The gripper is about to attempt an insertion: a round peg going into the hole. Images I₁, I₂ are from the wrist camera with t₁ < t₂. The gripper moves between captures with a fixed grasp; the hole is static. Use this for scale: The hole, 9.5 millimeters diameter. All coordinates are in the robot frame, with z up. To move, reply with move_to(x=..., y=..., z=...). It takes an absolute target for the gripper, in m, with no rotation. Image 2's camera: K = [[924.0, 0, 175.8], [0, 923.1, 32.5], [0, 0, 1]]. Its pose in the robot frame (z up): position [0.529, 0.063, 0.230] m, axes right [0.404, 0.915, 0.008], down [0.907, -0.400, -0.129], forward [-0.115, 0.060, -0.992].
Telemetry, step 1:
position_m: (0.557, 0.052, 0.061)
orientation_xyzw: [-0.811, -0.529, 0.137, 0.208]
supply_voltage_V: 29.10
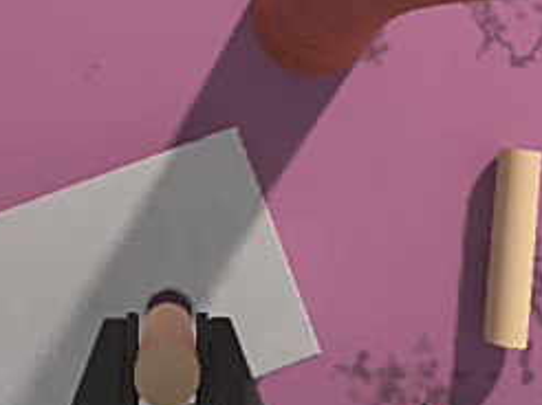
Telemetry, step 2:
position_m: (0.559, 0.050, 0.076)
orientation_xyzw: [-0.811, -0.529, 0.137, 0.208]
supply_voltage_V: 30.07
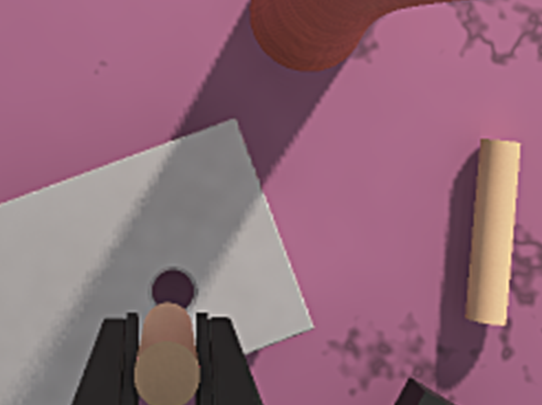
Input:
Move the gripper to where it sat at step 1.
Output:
move_to(x=0.557, y=0.052, z=0.061)
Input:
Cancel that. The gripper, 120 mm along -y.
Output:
move_to(x=0.559, y=-0.070, z=0.076)
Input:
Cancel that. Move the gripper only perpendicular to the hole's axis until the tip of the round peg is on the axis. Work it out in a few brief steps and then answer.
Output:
Now at (0.559, 0.050, 0.076)
Move by (-0.001, 0.002, 0.000)
x: 0.559 - 0.001 = 0.558
y: 0.050 + 0.002 = 0.052
z: 0.076 + 0.000 = 0.076
Answer: move_to(x=0.558, y=0.052, z=0.076)
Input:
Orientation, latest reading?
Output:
[-0.811, -0.529, 0.137, 0.208]
